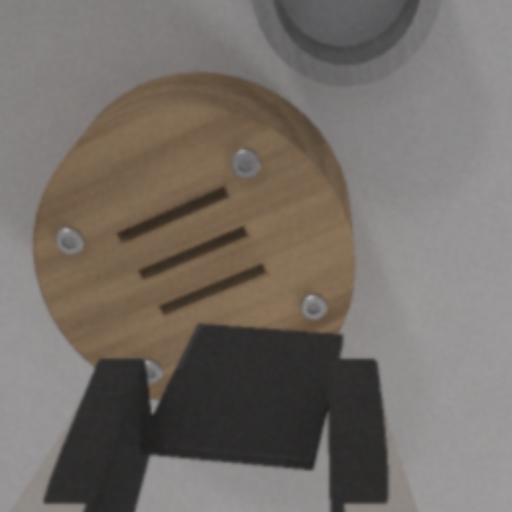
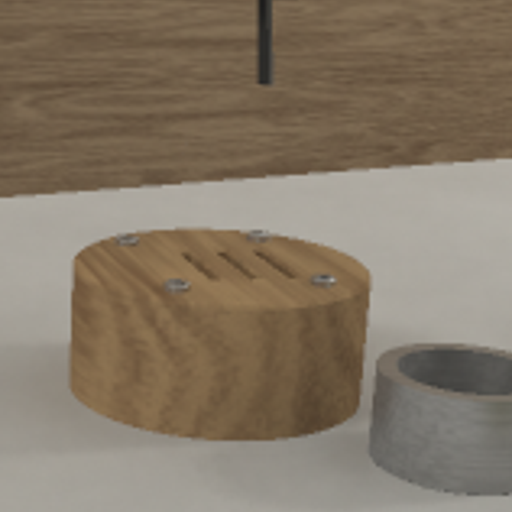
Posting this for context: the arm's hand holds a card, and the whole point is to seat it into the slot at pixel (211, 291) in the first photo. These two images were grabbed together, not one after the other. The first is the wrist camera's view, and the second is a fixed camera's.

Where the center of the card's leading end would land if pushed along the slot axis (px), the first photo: [279, 235]
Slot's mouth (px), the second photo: [200, 265]
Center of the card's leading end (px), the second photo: [265, 85]

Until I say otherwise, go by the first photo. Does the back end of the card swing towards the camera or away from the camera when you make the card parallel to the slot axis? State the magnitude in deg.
Towards, 6 deg

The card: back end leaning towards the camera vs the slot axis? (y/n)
No
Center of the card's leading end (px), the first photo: [270, 333]
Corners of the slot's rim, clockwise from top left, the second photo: [179, 251], [189, 251], [223, 279], [213, 280]

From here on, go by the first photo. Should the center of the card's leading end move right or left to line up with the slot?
Left
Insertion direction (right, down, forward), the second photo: [-0.01, 0.96, 0.29]
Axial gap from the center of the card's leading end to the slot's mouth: 43 mm

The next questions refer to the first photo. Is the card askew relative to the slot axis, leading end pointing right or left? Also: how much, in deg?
Right, 8 deg

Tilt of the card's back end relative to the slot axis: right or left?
Left
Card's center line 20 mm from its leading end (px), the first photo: [244, 405]
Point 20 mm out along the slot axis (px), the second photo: [205, 178]

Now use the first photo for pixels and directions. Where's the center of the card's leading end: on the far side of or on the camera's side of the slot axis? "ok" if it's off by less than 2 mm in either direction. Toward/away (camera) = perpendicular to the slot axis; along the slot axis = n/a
Camera's side

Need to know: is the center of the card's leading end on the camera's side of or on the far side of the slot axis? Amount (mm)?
Camera's side, 15 mm

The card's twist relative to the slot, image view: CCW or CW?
CW
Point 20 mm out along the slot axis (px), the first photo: [201, 334]
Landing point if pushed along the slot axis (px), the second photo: [251, 286]

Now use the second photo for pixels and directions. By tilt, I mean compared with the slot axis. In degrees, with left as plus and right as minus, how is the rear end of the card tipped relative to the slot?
+4°

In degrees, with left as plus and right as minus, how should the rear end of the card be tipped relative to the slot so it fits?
-4°

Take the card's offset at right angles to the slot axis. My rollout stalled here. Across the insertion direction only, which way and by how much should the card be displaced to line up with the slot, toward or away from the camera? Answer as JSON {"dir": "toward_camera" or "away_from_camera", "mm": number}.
{"dir": "away_from_camera", "mm": 15}

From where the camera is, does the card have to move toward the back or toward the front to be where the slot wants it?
back
